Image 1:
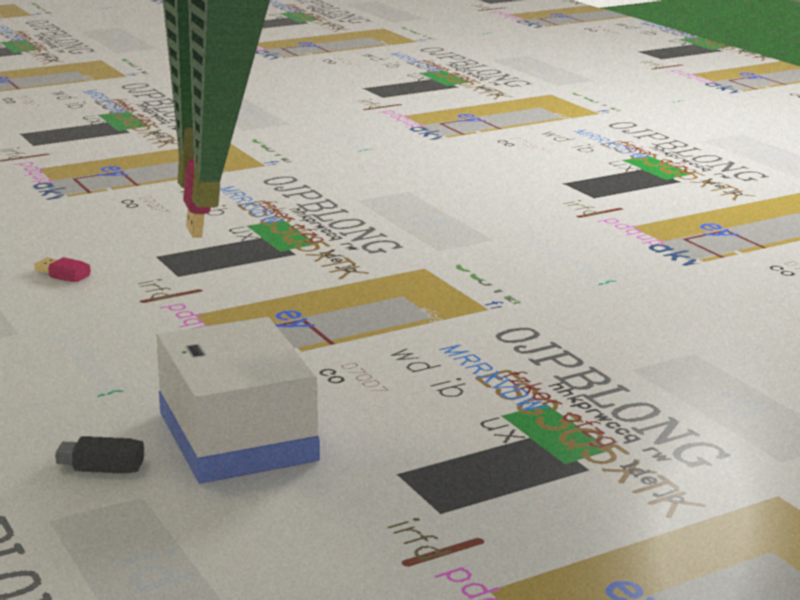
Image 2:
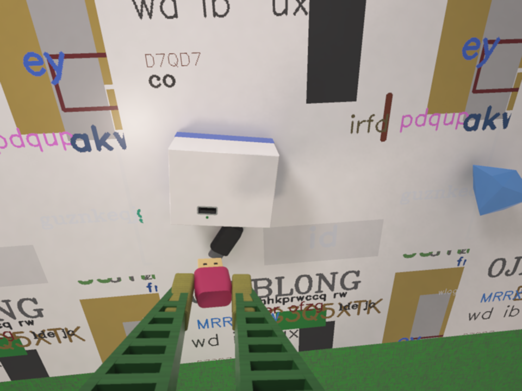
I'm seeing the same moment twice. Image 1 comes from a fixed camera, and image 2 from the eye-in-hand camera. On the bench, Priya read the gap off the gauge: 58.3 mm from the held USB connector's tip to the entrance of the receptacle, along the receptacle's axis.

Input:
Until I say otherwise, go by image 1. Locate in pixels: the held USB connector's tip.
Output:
(193, 231)
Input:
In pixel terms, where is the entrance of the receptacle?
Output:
(195, 350)
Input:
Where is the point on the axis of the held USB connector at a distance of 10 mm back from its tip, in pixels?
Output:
(196, 210)
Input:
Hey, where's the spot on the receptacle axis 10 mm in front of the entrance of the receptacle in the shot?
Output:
(194, 330)
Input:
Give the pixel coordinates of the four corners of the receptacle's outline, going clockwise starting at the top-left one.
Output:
(187, 346), (197, 344), (204, 355), (193, 356)
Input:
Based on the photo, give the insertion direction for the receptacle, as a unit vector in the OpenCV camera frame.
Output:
[-0.01, 0.92, 0.39]
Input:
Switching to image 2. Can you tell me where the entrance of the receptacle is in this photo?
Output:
(207, 210)
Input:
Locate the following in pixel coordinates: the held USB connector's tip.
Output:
(209, 261)
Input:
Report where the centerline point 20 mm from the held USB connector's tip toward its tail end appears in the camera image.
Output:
(212, 284)
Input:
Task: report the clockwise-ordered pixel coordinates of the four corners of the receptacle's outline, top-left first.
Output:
(198, 207), (216, 207), (216, 214), (198, 213)
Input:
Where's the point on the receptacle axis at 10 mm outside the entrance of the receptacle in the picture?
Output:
(206, 217)
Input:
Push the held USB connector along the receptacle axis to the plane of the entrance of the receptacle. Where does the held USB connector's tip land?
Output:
(214, 209)
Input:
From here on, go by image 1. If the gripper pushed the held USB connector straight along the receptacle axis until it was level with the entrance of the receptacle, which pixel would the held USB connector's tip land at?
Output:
(200, 354)
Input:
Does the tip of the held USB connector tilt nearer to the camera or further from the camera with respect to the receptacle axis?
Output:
further
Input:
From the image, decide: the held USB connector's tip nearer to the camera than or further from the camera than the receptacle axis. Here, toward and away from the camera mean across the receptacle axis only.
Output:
nearer
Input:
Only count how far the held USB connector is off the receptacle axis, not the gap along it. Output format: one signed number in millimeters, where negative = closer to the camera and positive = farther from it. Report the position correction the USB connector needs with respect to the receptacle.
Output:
4
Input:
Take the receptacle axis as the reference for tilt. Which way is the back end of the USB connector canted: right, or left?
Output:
It's canted right.
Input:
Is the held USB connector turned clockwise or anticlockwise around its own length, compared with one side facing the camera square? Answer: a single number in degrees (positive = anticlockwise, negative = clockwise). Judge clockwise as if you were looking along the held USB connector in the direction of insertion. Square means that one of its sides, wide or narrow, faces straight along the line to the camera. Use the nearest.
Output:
17
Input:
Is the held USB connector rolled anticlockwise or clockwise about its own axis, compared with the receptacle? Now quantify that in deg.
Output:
0 deg
